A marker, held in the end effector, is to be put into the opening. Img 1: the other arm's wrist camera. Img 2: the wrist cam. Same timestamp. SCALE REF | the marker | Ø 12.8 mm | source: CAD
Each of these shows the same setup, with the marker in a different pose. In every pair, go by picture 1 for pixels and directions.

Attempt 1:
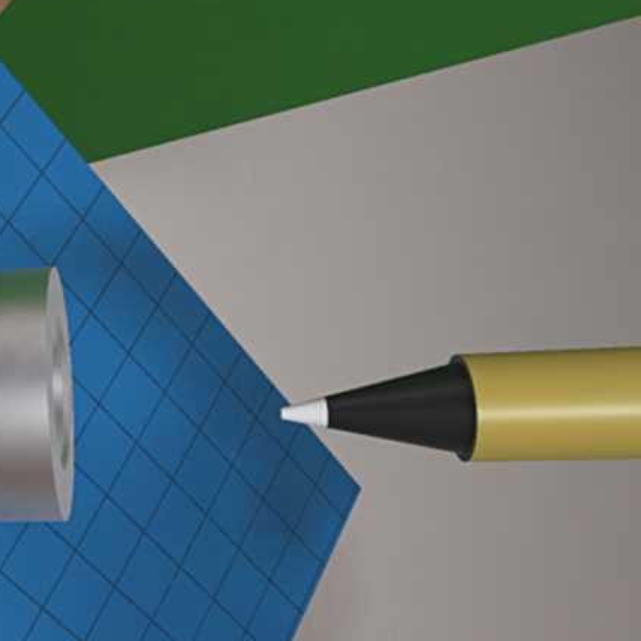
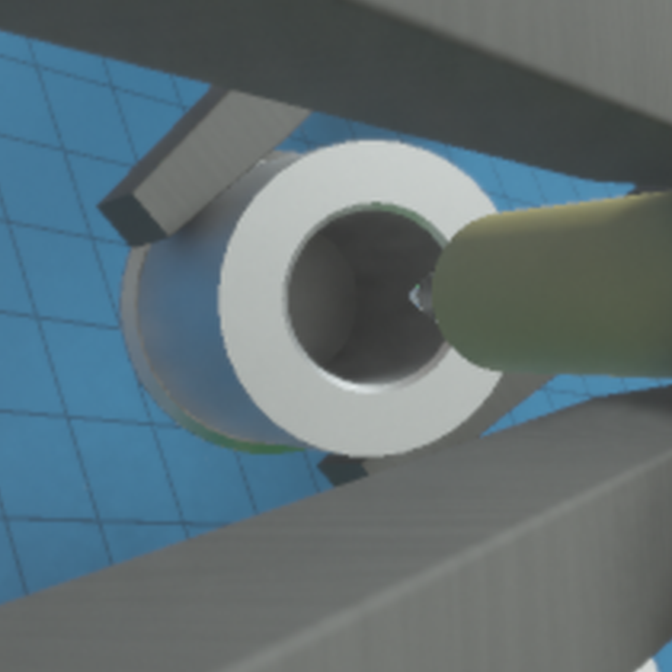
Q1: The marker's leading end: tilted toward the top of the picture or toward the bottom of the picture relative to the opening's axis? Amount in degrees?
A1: 0.0°
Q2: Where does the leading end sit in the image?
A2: (281, 413)
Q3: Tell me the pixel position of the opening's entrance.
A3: (61, 392)
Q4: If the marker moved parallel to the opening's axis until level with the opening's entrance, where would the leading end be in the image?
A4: (66, 420)
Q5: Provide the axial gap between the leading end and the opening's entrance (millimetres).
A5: 26.5

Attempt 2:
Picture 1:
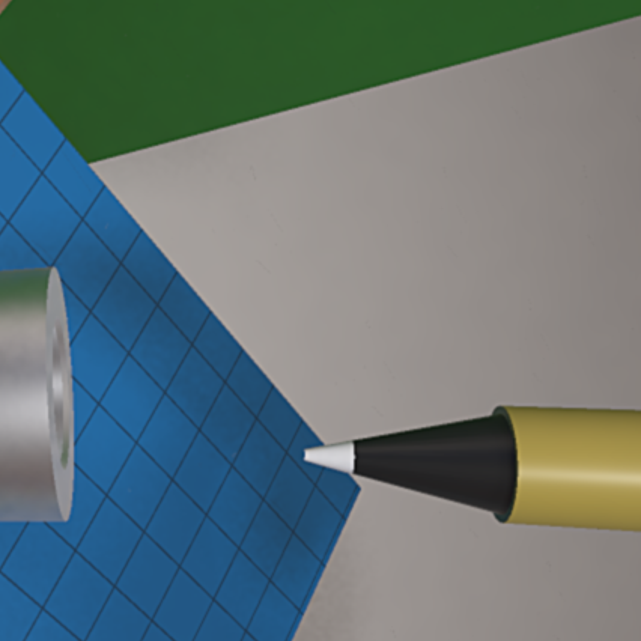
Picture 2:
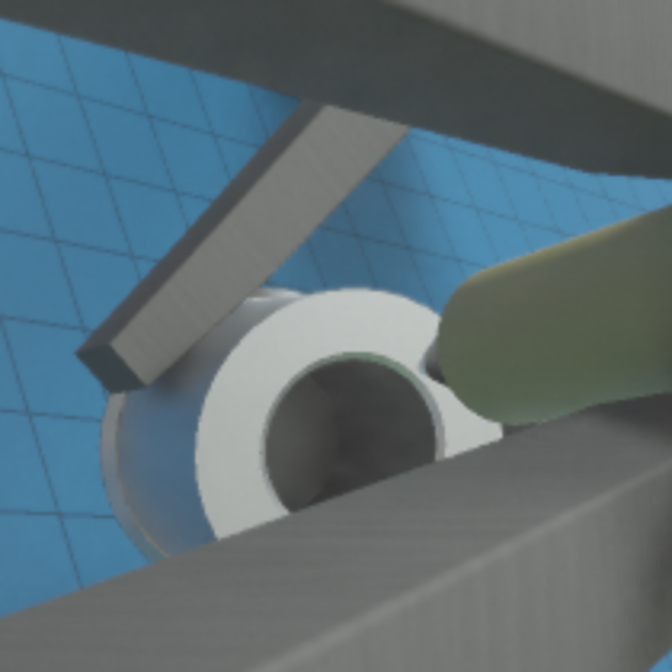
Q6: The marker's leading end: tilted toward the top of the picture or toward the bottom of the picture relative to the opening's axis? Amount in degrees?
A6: 4.0° up
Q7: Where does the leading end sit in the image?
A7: (304, 454)
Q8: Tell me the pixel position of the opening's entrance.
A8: (61, 392)
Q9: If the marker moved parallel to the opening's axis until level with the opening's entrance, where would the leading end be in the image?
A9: (62, 459)
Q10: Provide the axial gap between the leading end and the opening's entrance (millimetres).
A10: 27.9
